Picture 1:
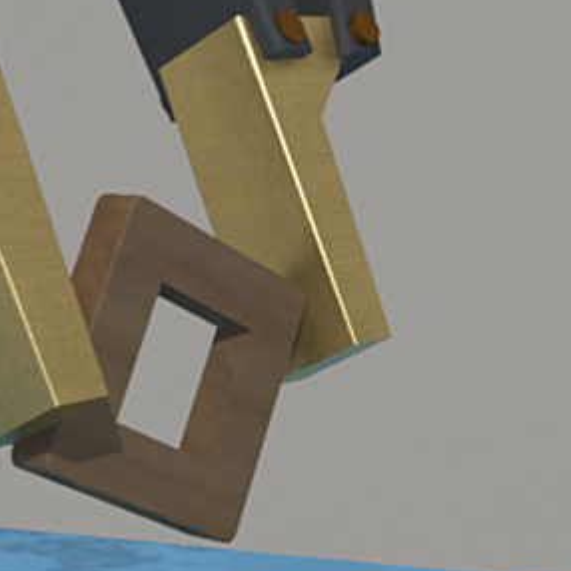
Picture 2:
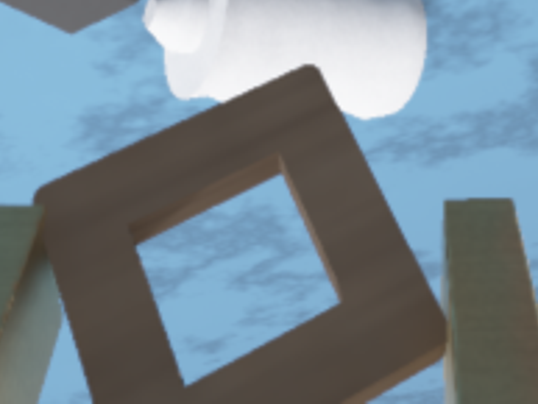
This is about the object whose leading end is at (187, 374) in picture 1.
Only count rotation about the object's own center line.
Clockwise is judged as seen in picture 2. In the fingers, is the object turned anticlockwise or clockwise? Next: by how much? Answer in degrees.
27° anticlockwise
